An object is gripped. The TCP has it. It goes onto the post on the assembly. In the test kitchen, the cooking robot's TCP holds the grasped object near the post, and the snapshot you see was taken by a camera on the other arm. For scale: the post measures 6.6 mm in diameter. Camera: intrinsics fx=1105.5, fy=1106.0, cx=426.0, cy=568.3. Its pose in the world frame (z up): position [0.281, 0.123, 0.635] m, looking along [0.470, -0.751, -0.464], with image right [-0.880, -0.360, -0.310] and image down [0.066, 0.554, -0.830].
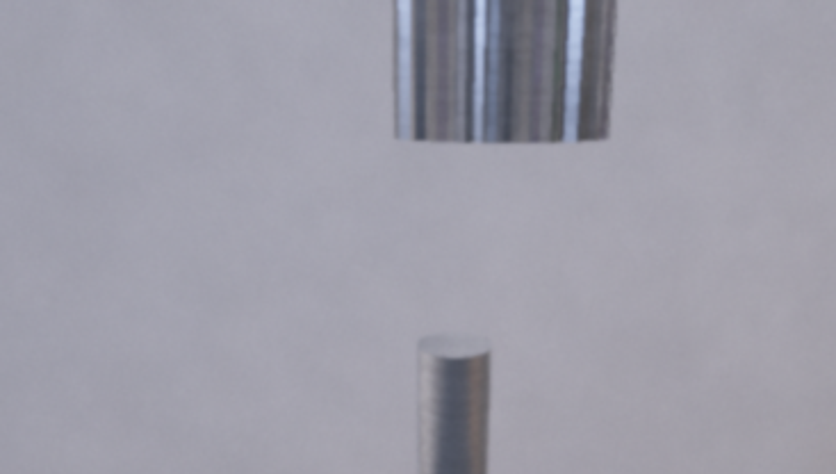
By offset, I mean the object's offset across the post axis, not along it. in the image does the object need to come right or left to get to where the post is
left
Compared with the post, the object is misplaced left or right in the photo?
Right
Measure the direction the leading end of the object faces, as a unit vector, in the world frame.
[0.25, 0.21, -0.95]
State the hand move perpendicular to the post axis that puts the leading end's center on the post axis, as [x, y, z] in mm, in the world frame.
[3.3, 0.5, 1.1]
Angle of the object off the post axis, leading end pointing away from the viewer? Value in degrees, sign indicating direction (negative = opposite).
-8
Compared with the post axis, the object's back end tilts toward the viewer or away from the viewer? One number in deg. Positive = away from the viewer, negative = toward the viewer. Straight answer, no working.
8
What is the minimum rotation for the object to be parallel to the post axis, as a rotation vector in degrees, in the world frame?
[-7, -3, -2]
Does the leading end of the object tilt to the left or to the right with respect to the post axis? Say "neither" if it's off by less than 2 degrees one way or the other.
neither
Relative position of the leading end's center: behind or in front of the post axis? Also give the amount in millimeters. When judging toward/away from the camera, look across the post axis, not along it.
In front, 0.7 mm
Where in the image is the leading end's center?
(500, 138)
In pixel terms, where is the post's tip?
(454, 344)
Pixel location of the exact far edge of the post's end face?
(455, 331)
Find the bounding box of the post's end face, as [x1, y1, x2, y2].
[416, 331, 492, 357]
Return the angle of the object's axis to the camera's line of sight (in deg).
88 degrees
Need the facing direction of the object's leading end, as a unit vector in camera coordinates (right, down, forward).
[0.00, 0.92, 0.40]
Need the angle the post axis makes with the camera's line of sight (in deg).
70 degrees
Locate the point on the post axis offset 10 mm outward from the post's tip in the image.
(456, 227)
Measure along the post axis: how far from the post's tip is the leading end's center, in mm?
17.1 mm
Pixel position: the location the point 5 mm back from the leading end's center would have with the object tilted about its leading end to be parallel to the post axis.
(503, 68)
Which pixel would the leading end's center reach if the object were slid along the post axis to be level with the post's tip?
(493, 347)
